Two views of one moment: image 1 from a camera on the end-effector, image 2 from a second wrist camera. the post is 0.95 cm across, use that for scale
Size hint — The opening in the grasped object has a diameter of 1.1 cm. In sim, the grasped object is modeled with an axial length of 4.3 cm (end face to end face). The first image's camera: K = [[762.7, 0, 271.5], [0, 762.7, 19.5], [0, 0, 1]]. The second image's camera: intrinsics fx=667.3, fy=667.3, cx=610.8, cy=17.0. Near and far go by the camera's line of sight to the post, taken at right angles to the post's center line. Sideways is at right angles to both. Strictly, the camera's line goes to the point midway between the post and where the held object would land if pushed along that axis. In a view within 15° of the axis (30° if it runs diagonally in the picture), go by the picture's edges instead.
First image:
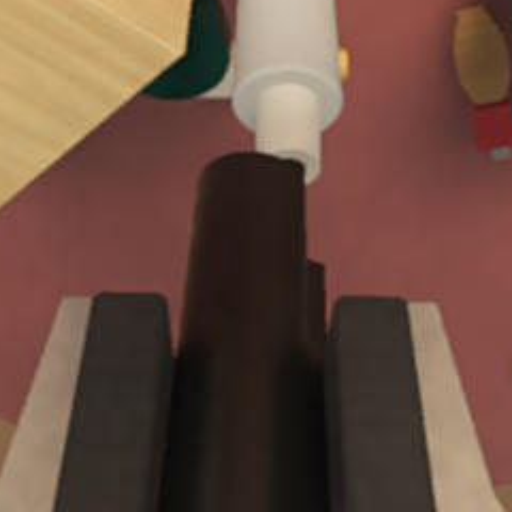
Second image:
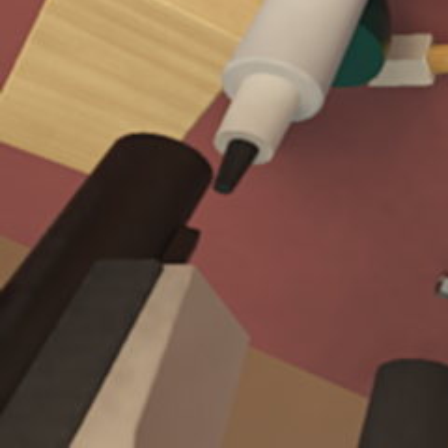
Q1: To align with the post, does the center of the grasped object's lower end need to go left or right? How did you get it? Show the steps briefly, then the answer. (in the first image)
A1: Leading end at (251, 185), post at (289, 216)
Gap along the axis ≈ 0.7 mm
Pushed straight on, it lands at (251, 180)
Its miss has a component of 38.0 px left
Scale that way ≈ 8.04 px/mm
Offset = 38.0 / 8.04 = 4.7 mm
Final answer: Right
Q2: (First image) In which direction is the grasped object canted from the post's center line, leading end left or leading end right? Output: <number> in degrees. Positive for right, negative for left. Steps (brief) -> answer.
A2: Leading end at (251, 185)
30 mm back along its center line: (237, 452)
If it were straight, that would be at (244, 457)
The difference has a component of 7.3 px left
At about 11.05 px/mm, that's 7.3 / 11.05 = 0.7 mm
Its rear end leans asin(0.7 / 30) = 1° that way, so its leading end points right
Final answer: +1
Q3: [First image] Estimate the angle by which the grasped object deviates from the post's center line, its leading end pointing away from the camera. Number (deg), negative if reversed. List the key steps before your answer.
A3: If it were straight, the grasped object would be seen about 54° from end-on
It's seen about 52° from end-on
Its rear end leans 54 - 52 = 2° closer to the camera, so its leading end points farther from the camera
Final answer: +2
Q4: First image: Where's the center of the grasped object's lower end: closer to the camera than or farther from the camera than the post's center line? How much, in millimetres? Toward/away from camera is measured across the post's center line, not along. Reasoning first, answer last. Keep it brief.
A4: The first image: leading end at (251, 185), post at (289, 216)
The second image: leading end at (164, 162), post at (222, 189)
Let g be the gap along the axis, d the offset away from the first image's camera, and s the offset to the right in the first image
s ≈ -4.7 mm
In the first image it looks -3.7 mm out along the axis: 0.83 g + 0.56 d + 0.02 s = -3.7
In the second image it looks -8.1 mm across the axis (right is positive): 0.56 d + 0.83 s = -8.1
Solving: g = 0.7 mm, d = -7.5 mm
Final answer: Closer, 7.5 mm
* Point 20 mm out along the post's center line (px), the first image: (292, 375)
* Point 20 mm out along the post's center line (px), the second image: (152, 328)
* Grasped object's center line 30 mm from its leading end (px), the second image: (7, 396)
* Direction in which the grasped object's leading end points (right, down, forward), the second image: [0.02, -0.64, 0.77]
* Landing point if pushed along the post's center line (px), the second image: (167, 157)
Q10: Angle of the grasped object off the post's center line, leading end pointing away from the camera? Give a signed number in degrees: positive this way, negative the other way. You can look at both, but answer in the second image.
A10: +1
